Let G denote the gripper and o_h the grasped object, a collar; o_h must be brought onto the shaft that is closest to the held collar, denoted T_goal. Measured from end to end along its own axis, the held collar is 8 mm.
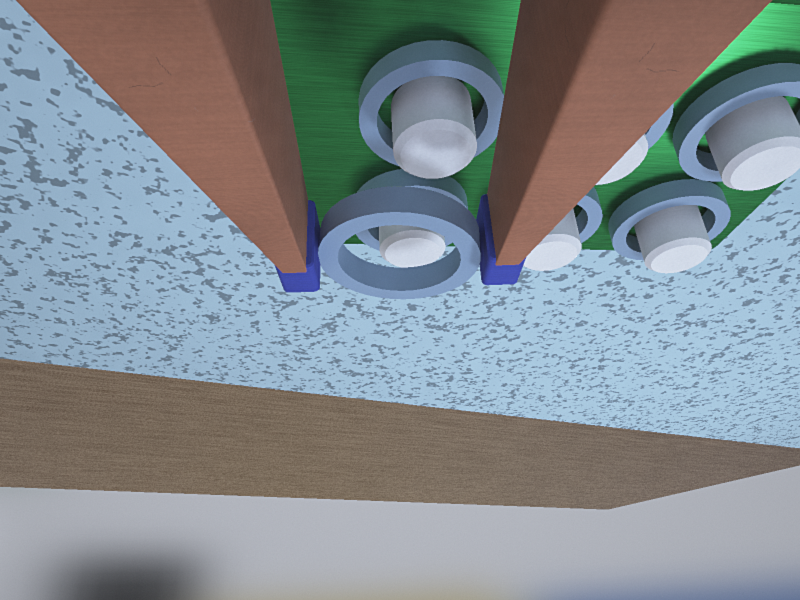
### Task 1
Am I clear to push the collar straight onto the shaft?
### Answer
Not yet. Swing the collar's rear end 4 deg right, pivoting on its leading end. Shift the collar 11.9 mm right and 5.1 mm toward the camera. Then slide it straight on.
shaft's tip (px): (435, 155)
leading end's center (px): (399, 236)
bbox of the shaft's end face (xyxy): [400, 129, 470, 178]
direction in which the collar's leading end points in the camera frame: [0.02, -0.88, 0.47]
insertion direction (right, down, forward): [-0.04, -0.88, 0.47]
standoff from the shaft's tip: 24.0 mm
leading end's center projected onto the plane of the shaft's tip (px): (396, 170)
